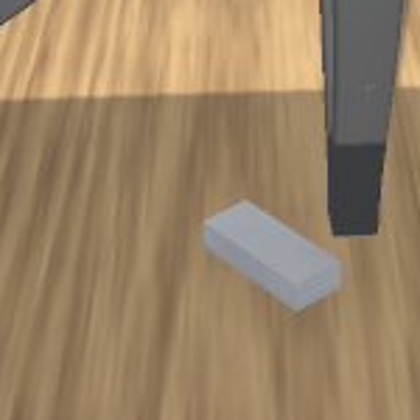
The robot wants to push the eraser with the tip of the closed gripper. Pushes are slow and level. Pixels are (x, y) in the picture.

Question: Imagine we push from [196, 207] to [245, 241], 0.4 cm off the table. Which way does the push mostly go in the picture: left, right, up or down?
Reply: right

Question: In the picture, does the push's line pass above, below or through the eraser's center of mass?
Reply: Through it

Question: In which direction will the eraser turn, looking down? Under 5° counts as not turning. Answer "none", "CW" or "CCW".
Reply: none
